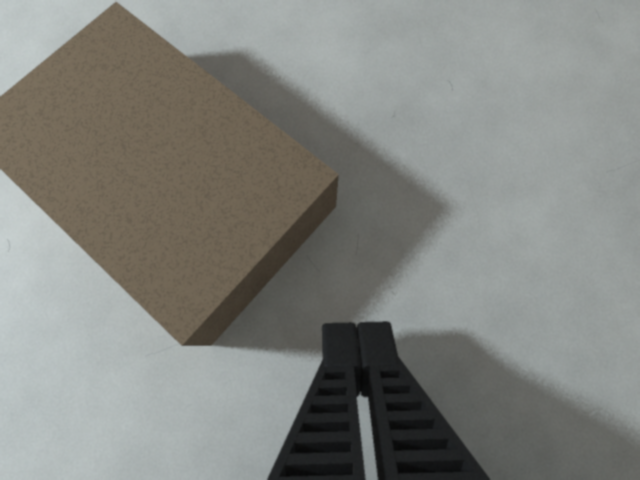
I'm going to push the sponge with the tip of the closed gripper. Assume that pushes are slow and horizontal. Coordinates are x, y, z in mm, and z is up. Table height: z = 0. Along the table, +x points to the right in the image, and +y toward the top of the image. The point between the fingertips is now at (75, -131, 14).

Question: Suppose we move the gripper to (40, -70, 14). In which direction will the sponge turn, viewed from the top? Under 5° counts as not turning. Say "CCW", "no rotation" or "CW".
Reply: CCW
